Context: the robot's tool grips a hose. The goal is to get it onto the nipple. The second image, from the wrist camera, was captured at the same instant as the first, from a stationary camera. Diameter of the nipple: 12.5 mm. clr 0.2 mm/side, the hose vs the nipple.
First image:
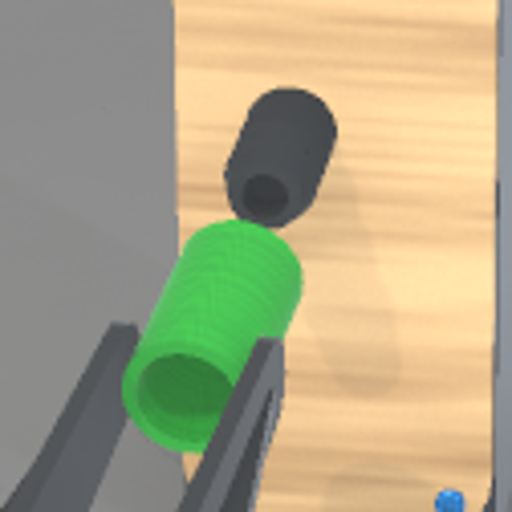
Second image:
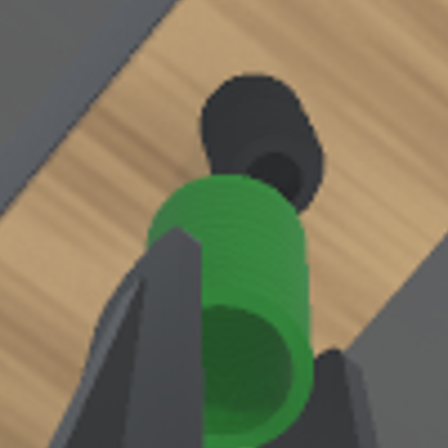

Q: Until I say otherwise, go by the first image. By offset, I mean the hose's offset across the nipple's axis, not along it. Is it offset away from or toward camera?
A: Away
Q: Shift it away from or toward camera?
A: Toward
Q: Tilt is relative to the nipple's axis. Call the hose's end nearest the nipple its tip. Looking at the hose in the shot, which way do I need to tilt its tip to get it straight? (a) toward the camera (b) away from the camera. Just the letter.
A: b
